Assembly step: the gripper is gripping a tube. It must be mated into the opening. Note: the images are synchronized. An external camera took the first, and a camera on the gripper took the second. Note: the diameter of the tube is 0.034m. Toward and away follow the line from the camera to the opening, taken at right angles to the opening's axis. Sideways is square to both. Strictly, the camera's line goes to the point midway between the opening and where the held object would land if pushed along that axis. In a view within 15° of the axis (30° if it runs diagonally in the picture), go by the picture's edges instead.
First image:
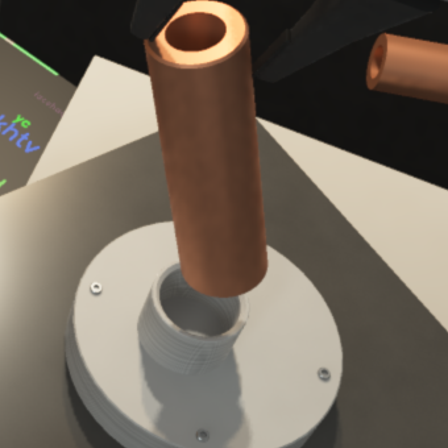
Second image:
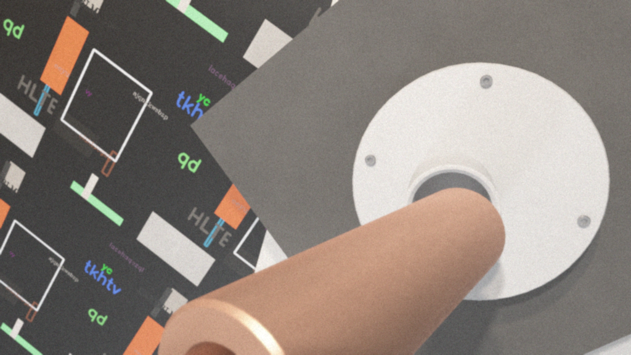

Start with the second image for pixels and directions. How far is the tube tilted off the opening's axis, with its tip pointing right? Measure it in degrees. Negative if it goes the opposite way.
18
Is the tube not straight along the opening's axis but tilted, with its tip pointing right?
Yes
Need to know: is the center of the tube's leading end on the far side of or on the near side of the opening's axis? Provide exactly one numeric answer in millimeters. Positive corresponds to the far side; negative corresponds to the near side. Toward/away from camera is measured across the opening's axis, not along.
-0.3
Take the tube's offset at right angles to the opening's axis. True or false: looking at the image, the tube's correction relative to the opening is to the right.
False
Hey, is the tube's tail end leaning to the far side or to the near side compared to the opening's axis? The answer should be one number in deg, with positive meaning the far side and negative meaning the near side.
-7
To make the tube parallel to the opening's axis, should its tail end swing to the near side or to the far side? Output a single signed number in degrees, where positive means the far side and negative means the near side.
7
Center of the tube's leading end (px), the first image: (223, 263)
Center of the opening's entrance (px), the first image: (200, 298)
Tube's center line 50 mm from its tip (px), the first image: (213, 181)
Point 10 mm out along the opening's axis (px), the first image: (207, 286)
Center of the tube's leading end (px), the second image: (458, 232)
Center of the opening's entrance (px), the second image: (451, 211)
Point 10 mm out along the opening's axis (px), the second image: (451, 219)
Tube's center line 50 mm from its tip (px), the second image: (405, 270)
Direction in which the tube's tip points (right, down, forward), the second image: [0.55, -0.13, 0.82]
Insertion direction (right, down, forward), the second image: [0.25, -0.23, 0.94]
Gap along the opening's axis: 27.2 mm
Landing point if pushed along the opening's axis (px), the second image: (456, 210)
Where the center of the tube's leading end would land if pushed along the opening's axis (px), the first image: (206, 298)
